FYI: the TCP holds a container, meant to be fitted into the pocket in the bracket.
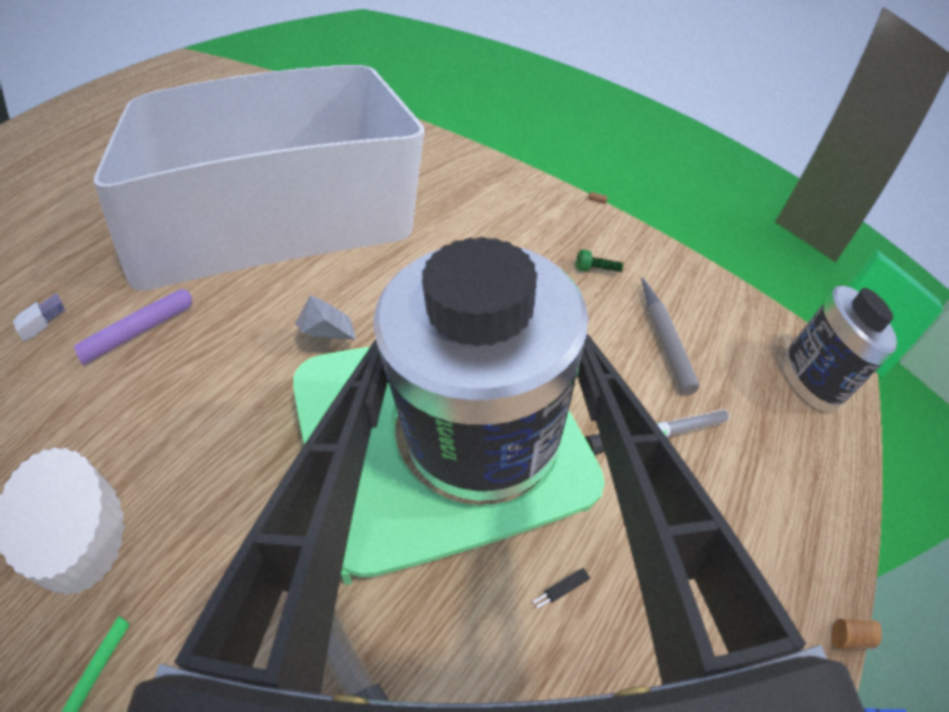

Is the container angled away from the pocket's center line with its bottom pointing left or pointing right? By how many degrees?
Right, 10°

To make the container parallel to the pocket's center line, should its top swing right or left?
Right

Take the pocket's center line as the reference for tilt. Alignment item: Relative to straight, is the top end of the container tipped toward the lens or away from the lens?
The top end is tipped 5° toward the lens.

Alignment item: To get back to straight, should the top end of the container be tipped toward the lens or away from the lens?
The top end should be tipped 5° away from the lens.

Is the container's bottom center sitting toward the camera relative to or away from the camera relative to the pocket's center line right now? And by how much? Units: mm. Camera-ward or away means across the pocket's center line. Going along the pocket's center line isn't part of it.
Toward, 9 mm

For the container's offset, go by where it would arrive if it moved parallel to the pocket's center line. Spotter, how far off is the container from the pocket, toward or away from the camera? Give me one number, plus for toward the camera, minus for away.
+9 mm

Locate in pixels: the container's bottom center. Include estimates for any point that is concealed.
[483, 430]

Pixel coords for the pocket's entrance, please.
[477, 427]

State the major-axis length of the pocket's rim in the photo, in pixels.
162 px

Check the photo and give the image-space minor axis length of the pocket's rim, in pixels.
135 px

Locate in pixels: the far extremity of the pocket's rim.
[496, 369]

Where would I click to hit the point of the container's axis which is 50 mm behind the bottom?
[481, 348]

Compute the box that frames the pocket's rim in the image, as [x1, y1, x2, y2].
[395, 364, 555, 502]

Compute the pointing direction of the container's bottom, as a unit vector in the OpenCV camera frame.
[0.02, 0.62, 0.78]

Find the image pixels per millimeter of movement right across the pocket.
2.4

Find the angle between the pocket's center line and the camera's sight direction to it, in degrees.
34°

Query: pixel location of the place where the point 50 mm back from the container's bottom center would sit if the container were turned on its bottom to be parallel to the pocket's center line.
[513, 345]
